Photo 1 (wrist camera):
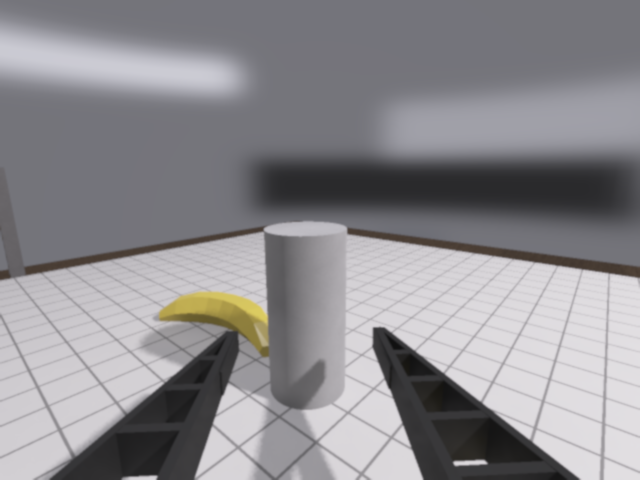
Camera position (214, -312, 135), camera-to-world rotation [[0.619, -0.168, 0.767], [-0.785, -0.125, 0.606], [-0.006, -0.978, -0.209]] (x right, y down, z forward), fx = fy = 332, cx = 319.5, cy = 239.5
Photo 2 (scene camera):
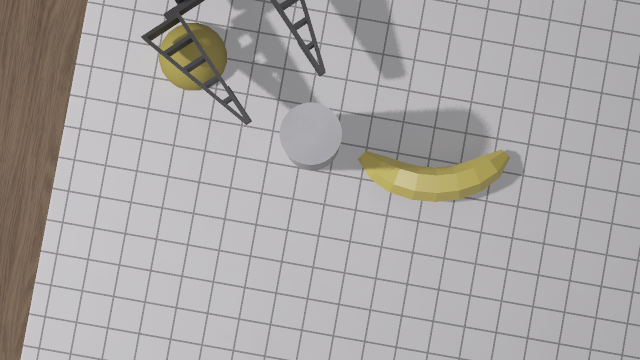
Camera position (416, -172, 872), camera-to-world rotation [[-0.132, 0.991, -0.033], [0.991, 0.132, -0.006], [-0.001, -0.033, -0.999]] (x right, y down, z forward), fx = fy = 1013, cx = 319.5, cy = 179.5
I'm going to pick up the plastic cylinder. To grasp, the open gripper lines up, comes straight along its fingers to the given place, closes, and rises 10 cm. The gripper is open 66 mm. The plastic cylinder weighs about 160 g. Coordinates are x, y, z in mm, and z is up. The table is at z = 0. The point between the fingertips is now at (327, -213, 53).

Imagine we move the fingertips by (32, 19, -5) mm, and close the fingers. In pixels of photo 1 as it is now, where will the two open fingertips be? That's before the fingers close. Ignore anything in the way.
(261, 316) and (370, 313)

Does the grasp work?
Yes
